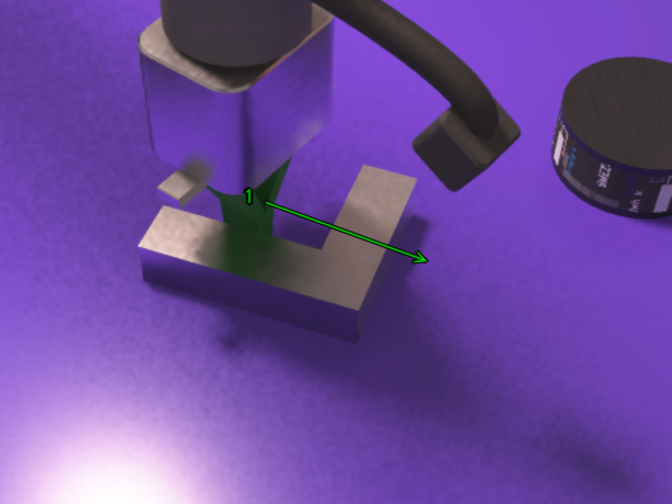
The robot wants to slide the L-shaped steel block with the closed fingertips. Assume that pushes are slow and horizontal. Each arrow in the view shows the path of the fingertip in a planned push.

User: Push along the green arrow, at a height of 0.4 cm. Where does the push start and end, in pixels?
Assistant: From [265, 202] to [425, 260]

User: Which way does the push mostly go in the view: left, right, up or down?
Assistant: right

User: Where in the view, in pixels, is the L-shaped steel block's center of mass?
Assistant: [299, 257]

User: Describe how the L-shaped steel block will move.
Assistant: It slides, and turns clockwise by about 40° (seen from above).
